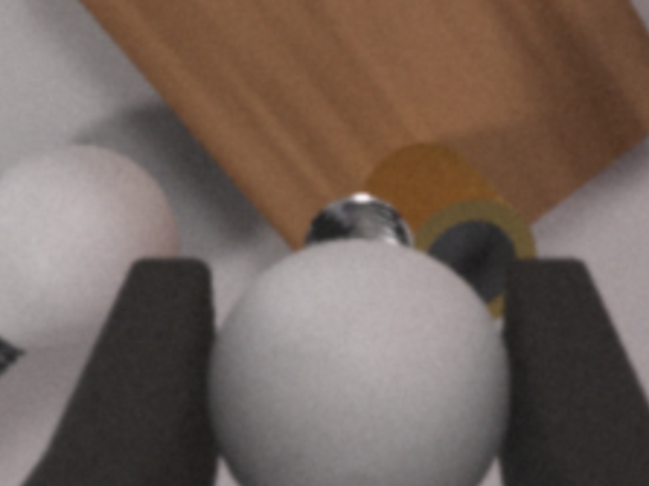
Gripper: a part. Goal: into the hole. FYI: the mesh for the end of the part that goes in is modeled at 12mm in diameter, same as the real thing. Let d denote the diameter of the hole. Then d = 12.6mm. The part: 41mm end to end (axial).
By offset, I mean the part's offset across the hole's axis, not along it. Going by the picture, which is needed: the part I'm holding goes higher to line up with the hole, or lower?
lower

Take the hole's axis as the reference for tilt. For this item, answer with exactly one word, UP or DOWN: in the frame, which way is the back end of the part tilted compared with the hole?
DOWN

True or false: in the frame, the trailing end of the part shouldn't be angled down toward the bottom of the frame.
True

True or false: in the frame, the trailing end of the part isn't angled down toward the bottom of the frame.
False

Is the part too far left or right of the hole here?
left

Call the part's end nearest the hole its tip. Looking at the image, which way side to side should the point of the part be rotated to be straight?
Left
